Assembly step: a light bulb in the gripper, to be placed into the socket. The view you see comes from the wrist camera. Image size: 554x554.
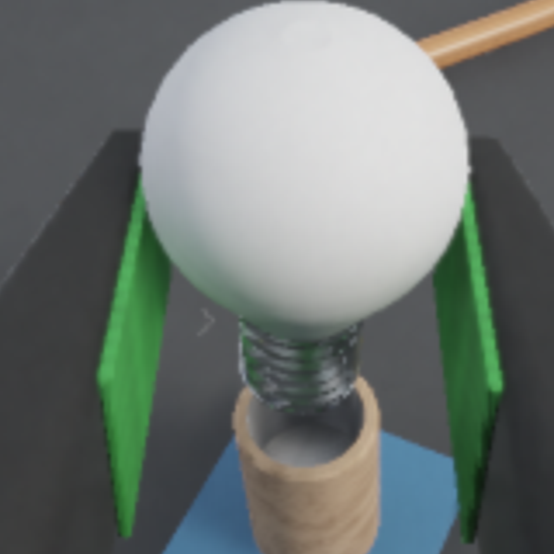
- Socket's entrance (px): (305, 414)
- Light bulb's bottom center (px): (300, 367)
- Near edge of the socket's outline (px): (310, 467)
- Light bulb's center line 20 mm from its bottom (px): (303, 227)
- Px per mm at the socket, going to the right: 9.4
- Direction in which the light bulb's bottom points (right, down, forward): [-0.02, 0.69, 0.72]
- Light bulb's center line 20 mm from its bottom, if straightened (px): (288, 233)
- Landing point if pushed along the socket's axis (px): (306, 429)

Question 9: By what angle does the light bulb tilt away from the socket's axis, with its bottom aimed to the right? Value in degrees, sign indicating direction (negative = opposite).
-4

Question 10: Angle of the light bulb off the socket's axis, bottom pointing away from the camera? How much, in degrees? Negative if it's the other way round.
-2
